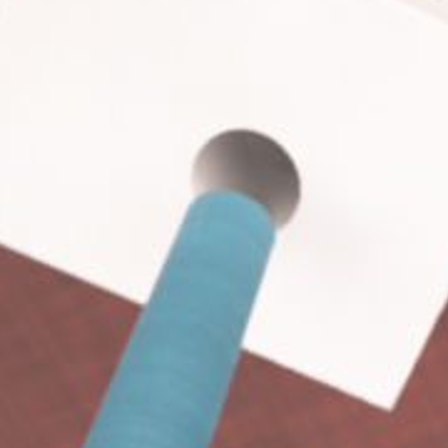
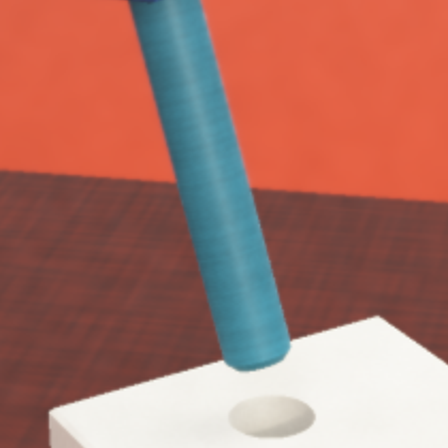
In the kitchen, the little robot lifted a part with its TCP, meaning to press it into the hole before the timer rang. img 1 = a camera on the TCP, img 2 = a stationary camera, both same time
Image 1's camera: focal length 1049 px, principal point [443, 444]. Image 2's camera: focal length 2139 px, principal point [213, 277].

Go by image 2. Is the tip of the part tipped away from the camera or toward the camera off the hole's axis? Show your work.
If it were straight, the part would be seen about 62° from end-on
It's seen about 77° from end-on
Its back end leans 77 - 62 = 15° away from the camera, so its tip points toward the camera
Answer: Toward
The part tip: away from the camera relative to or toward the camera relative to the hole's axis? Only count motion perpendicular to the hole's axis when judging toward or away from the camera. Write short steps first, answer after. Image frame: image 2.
Image 2: tip at [260, 363], hole at [271, 416]
Image 1: tip at [233, 221], hole at [245, 185]
Let g be the gap along the axis, d the offset away from image 2's camera, and s the offset to the right in image 2
s ≈ -1.5 mm
In image 2 it looks 7.7 mm out along the axis: 0.87 g + 0.5 d = 7.7
In image 1 it looks 4.0 mm out along the axis: 0.32 g + 0.91 d - 0.26 s = 4.0
Solving: g = 8.2 mm, d = 1.1 mm
Answer: Away
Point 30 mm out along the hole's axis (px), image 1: [183, 270]
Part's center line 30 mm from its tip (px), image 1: [157, 420]
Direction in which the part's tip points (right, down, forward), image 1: [0.10, -0.75, 0.66]
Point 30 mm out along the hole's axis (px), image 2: [269, 231]
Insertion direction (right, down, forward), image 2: [0.02, 0.90, 0.44]
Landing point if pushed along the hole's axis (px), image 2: [261, 413]
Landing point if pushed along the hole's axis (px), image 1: [247, 200]
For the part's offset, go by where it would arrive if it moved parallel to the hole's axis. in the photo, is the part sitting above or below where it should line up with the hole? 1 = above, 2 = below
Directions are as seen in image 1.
2
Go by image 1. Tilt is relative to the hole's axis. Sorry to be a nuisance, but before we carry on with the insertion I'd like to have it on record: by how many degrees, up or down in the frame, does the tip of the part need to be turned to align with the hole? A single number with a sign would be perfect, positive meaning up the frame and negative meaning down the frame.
-20°
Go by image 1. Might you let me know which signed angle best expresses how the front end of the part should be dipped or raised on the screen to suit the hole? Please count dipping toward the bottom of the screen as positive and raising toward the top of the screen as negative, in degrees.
+20°
